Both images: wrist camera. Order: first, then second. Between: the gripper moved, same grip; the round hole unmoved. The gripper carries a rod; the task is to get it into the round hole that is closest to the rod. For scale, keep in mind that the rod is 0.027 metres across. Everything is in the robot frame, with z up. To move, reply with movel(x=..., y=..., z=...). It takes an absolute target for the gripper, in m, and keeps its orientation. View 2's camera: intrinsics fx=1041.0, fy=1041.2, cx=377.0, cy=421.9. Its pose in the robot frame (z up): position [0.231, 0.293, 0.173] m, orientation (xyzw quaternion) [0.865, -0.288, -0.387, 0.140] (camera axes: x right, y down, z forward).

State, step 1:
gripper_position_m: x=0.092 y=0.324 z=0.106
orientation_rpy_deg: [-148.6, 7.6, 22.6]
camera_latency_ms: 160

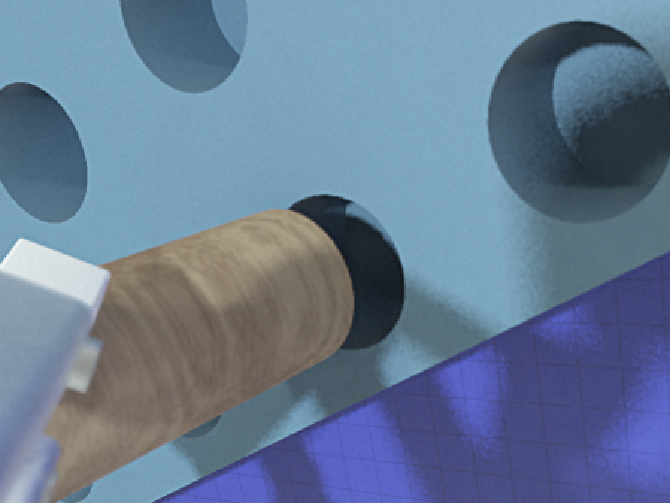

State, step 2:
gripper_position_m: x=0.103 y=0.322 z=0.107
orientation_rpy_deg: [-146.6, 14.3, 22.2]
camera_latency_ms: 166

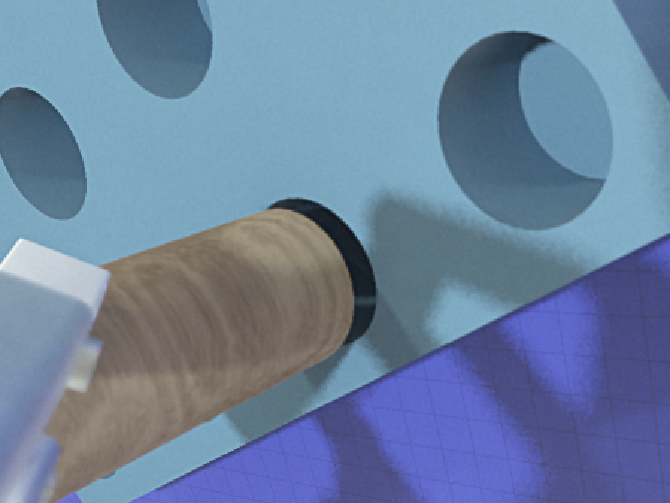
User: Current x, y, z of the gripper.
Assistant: x=0.103 y=0.322 z=0.107
